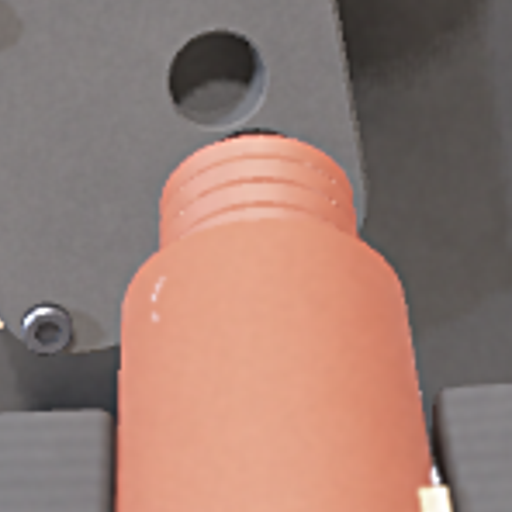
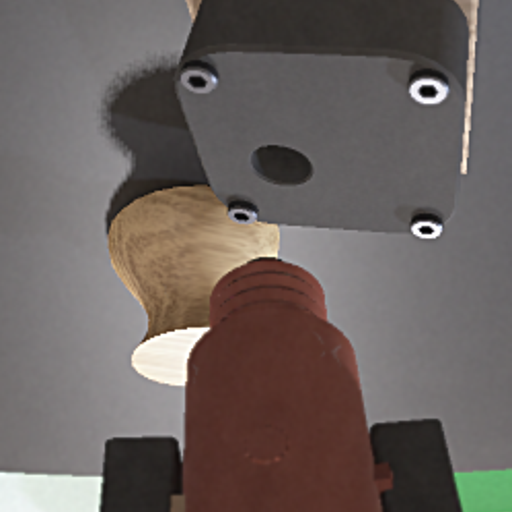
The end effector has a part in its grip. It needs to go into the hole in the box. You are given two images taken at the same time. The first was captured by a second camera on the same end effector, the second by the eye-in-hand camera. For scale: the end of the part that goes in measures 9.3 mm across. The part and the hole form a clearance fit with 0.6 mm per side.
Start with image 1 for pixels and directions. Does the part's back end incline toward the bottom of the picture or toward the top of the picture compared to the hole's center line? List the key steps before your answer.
Tip at (255, 165)
30 mm back along its center line: (270, 425)
If it were straight, that would be at (357, 301)
The difference has a component of 128.5 px toward the bottom of the picture
At about 11.69 px/mm, that's 128.5 / 11.69 = 11.0 mm
Its back end leans asin(11.0 / 30) = 22° that way, so its tip points toward the top of the picture
Answer: Down
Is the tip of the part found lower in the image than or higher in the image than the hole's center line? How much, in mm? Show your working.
Tip at (255, 165), hole at (218, 81)
Gap along the axis ≈ 22.1 mm
Pushed straight in, it lands at (204, 96)
Its miss has a component of 13.8 px toward the bottom of the picture
Scale that way ≈ 8.91 px/mm
Offset = 13.8 / 8.91 = 1.5 mm
Answer: 1.5 mm lower
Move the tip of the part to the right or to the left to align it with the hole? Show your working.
Tip at (255, 165), hole at (218, 81)
Gap along the axis ≈ 22.1 mm
Pushed straight in, it lands at (204, 96)
Its miss has a component of 14.7 px to the left
Scale that way ≈ 9.12 px/mm
Offset = 14.7 / 9.12 = 1.6 mm
Answer: Right
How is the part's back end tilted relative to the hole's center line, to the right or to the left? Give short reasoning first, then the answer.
Tip at (255, 165)
30 mm back along its center line: (270, 425)
If it were straight, that would be at (357, 301)
The difference has a component of 80.3 px to the left
At about 13.04 px/mm, that's 80.3 / 13.04 = 6.2 mm
Its back end leans asin(6.2 / 30) = 12° that way, so its tip points to the right
Answer: Left
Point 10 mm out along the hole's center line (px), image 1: (240, 108)
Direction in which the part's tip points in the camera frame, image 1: [-0.10, -0.62, 0.77]
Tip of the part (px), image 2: (265, 278)
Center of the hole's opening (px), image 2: (280, 166)
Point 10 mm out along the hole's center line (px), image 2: (269, 215)
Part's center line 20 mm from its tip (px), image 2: (271, 376)
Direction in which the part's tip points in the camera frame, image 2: [-0.10, -0.62, 0.77]
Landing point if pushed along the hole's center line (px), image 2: (290, 162)
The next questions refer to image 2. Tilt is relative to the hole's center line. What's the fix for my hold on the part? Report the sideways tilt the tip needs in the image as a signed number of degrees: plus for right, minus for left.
10°
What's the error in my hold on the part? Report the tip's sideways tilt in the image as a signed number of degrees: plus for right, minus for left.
-10°
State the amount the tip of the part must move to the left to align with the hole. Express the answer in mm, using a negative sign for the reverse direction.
1.5
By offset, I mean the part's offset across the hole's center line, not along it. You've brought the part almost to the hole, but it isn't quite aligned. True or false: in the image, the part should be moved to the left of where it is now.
True
